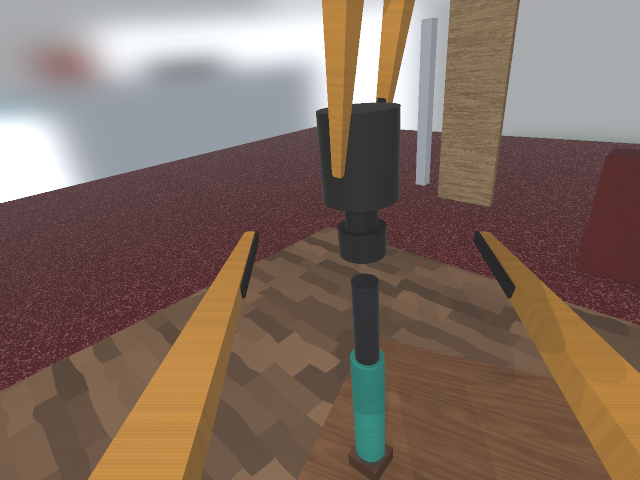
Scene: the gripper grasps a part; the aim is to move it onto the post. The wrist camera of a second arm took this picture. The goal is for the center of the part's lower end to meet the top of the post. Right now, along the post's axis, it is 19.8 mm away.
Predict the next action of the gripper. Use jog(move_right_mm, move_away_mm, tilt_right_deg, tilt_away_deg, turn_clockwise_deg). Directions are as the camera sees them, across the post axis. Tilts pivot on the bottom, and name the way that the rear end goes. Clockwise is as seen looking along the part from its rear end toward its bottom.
jog(0.5, -0.2, 0, 0, 0)
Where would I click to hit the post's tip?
(364, 281)
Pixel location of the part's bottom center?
(362, 252)
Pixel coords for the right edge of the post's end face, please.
(378, 280)
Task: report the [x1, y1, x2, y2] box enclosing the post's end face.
[350, 273, 378, 288]
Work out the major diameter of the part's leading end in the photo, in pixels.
47
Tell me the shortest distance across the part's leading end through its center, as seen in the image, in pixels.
22
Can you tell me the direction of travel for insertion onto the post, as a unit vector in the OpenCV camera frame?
[0.08, 0.89, 0.44]
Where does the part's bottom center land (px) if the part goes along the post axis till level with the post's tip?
(363, 280)
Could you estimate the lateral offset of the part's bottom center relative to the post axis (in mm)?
0.5
